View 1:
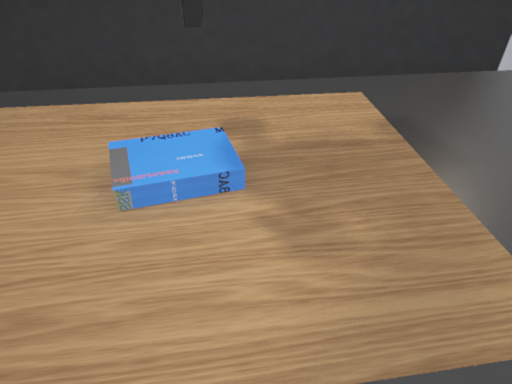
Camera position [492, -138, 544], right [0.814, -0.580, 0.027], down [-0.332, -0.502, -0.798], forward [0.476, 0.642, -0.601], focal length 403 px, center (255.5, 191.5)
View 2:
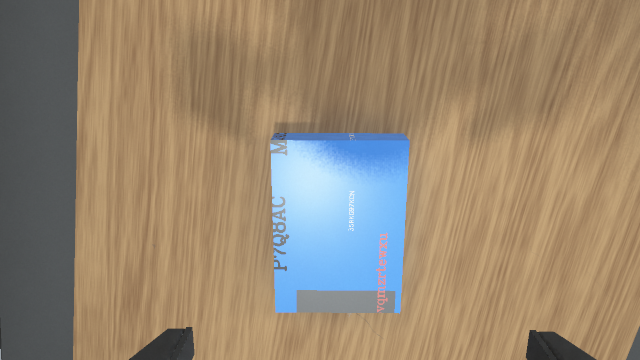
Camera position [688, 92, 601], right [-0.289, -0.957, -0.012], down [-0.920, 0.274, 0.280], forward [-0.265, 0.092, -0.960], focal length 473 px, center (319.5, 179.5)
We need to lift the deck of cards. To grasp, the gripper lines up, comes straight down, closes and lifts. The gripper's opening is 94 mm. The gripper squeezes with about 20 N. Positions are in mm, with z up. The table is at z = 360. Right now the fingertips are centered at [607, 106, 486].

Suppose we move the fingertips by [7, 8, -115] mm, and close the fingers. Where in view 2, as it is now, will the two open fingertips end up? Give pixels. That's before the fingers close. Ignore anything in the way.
[234, 198] and [417, 199]

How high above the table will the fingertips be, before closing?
11 mm

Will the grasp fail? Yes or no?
No
